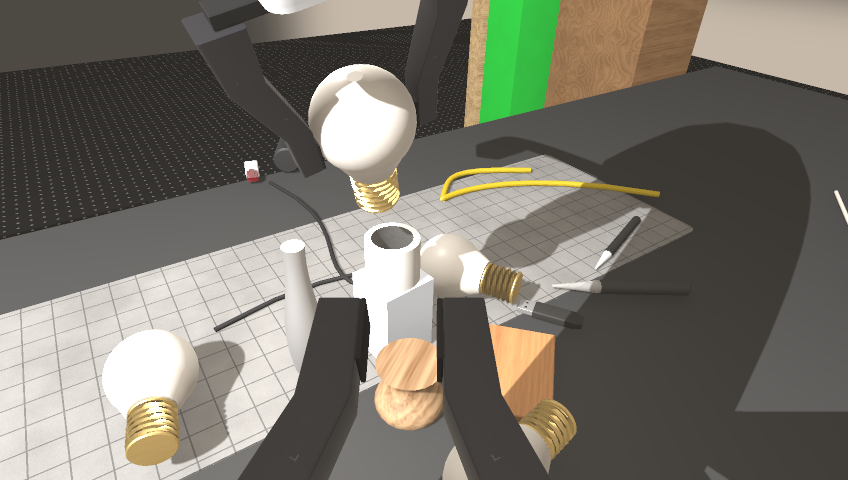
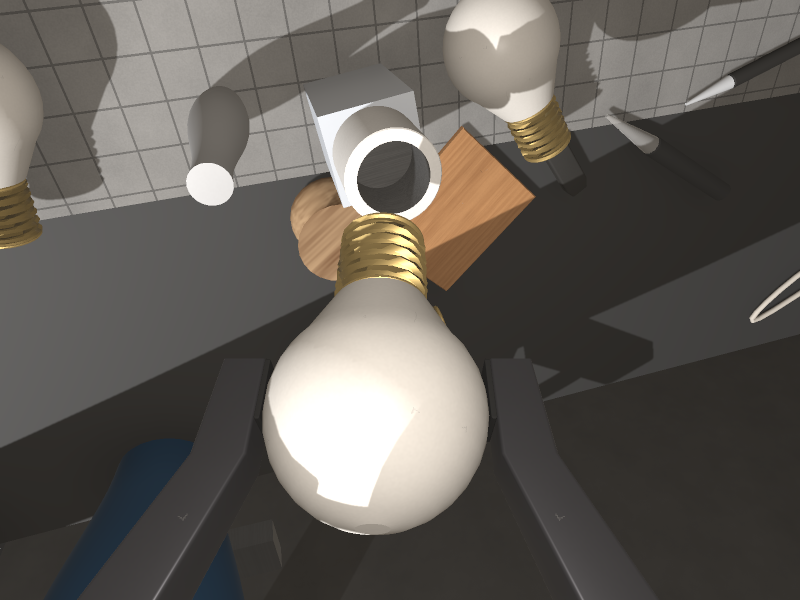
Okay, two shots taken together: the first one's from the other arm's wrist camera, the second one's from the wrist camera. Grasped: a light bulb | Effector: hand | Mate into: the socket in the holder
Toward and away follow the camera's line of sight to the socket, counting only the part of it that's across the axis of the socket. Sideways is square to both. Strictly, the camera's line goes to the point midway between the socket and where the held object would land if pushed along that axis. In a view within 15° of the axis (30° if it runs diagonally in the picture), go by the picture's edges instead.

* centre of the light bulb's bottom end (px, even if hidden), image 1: (377, 196)
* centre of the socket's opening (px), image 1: (392, 237)
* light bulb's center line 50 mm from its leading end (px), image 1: (365, 131)
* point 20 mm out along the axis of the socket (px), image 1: (392, 209)
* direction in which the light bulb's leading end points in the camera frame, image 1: [0.04, 0.57, 0.82]
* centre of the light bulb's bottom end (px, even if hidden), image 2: (383, 242)
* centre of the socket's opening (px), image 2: (394, 178)
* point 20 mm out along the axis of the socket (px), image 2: (408, 200)
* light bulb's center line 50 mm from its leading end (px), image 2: (377, 387)
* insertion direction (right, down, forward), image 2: [-0.25, -0.55, 0.80]
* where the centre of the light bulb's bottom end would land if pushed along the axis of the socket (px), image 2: (362, 198)
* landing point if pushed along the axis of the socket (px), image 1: (379, 247)

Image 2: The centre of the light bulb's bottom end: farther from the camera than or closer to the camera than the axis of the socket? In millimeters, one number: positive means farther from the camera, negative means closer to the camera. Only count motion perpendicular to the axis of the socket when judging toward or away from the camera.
+0.3

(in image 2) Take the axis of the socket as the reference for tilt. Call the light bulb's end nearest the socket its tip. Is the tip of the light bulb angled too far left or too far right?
Too far right

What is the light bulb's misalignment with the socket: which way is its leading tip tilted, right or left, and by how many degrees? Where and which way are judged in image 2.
Right, 20 degrees

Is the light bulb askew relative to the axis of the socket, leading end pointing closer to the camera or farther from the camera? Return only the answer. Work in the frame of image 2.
closer

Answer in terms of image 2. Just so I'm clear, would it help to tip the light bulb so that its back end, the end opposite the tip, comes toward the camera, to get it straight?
Yes

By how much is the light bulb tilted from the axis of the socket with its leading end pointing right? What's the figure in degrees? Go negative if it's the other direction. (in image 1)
+6

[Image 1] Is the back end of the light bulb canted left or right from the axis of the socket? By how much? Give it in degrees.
left, 6°
